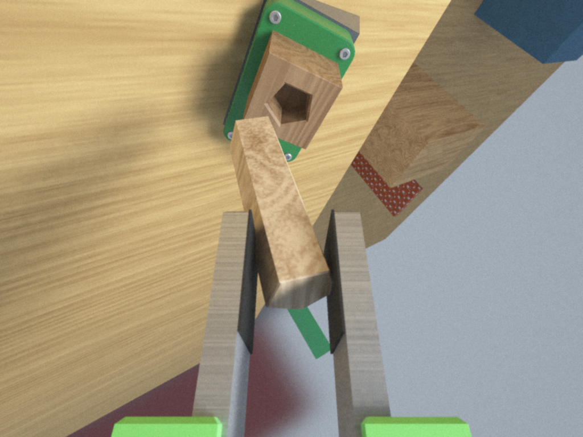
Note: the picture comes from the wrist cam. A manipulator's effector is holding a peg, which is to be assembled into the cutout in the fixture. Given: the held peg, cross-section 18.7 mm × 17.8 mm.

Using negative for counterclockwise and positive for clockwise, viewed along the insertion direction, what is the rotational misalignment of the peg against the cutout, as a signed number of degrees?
-24°
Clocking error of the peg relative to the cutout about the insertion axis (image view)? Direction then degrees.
CCW 24 deg
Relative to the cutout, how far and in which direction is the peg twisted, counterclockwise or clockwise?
It's twisted 24° counterclockwise.
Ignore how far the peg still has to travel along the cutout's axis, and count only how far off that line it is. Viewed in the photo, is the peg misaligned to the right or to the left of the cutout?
Left
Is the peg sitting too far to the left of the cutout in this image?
Yes
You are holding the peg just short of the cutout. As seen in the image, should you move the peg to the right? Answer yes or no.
Yes
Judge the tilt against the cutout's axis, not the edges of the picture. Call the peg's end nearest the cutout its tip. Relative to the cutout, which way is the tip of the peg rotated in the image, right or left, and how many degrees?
Left, 16 degrees
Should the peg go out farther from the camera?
Yes
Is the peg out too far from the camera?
No
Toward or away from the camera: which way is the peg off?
Toward the camera
